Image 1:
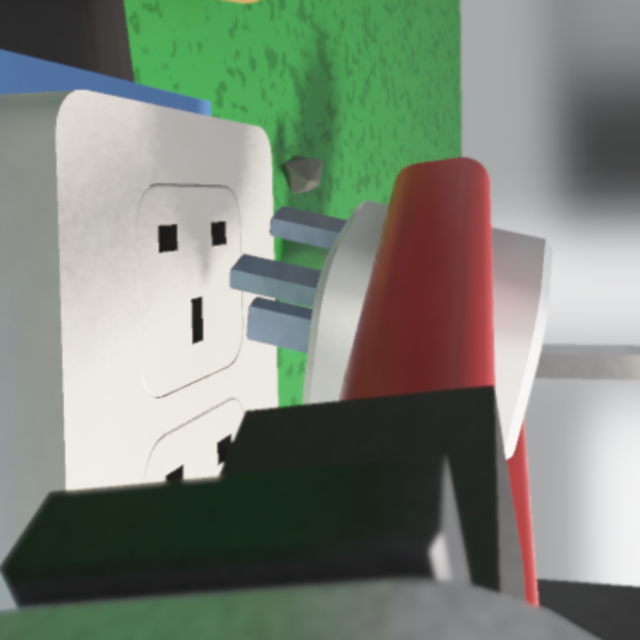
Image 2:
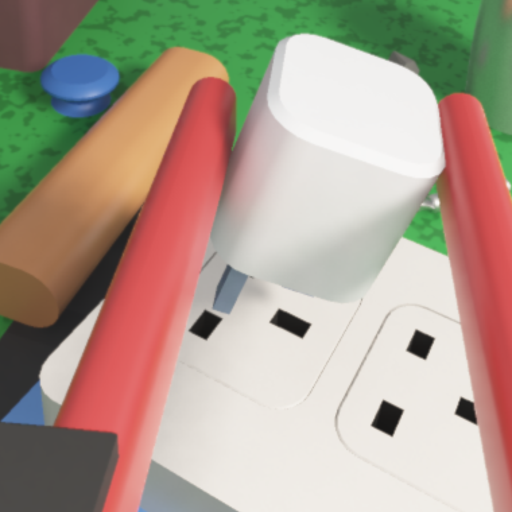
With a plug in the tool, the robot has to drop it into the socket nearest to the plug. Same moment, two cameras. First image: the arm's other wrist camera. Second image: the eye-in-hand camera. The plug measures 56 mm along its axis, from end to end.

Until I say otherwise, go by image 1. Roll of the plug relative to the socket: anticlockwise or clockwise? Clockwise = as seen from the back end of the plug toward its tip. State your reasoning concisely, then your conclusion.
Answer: Across its tip, its midline runs from (248,333) to (256,234)
Matched to the socket, that would run from (240,342) to (263,228)
So it's rolled about 23° anticlockwise
Answer: Anticlockwise
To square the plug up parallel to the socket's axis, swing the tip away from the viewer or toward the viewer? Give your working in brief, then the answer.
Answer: If it were straight, the plug would be seen about 67° from end-on
It's seen about 75° from end-on
Its back end leans 75 - 67 = 8° away from the viewer, so its tip points toward the viewer
Answer: Away
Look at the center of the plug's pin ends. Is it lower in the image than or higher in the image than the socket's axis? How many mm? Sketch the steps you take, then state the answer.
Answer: Tip at (252,285), socket at (196,282)
Gap along the axis ≈ 12.3 mm
Pushed straight in, it lands at (194,285)
Its miss has a component of 2.8 px toward the bottom of the picture
Scale that way ≈ 4.99 px/mm
Offset = 2.8 / 4.99 = 0.6 mm
Answer: Lower, 0.6 mm
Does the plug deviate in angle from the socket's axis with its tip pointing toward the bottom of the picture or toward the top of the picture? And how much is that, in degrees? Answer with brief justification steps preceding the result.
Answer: Tip at (252,285)
50 mm back along its center line: (500,342)
If it were straight, that would be at (505,285)
The difference has a component of 58.3 px toward the bottom of the picture
At about 5.32 px/mm, that's 58.3 / 5.32 = 11.0 mm
Its back end leans asin(11.0 / 50) = 13° that way, so its tip points toward the top of the picture
Answer: Up, 13°
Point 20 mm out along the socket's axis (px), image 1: (290,282)
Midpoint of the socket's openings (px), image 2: (263,309)
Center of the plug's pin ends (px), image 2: (267,277)
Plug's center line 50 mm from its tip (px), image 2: (349,117)
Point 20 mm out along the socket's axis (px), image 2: (270,250)
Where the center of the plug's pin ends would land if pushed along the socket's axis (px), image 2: (263,313)
